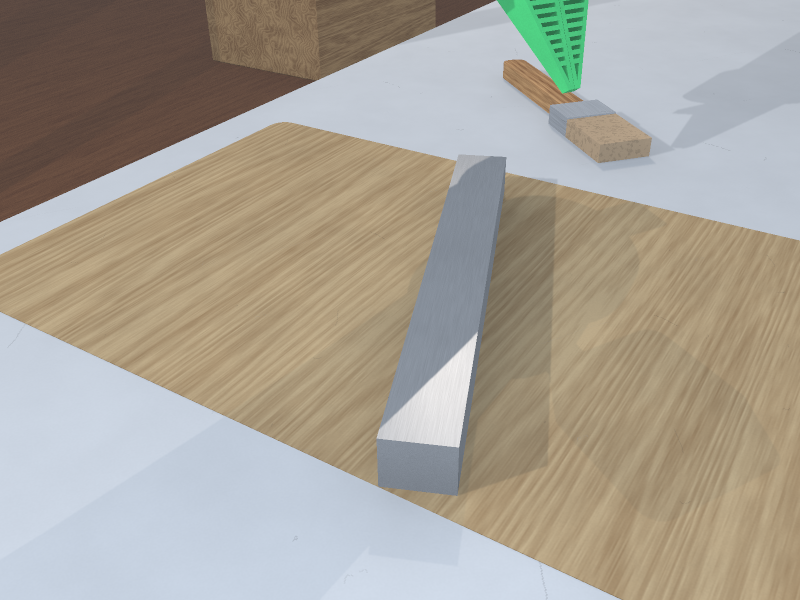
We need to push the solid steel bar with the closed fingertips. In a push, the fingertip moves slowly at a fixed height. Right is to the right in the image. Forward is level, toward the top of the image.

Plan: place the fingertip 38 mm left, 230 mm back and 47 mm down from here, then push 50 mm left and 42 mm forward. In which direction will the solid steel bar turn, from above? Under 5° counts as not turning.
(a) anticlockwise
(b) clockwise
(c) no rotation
b
